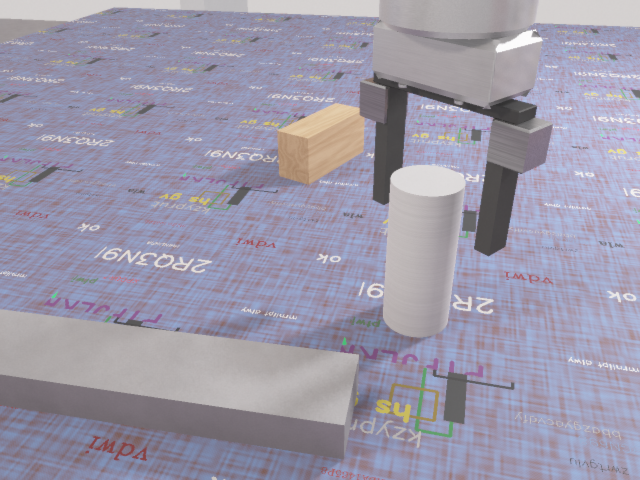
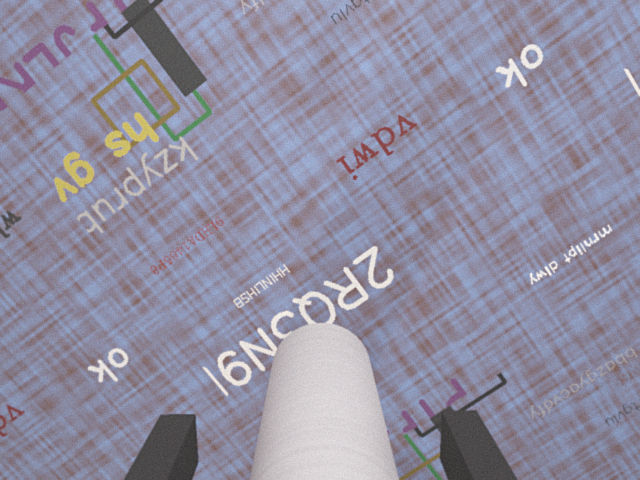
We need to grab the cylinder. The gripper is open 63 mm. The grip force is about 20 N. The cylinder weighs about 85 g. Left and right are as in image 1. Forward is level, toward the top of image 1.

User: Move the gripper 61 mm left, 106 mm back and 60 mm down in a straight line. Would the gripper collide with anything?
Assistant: Yes.
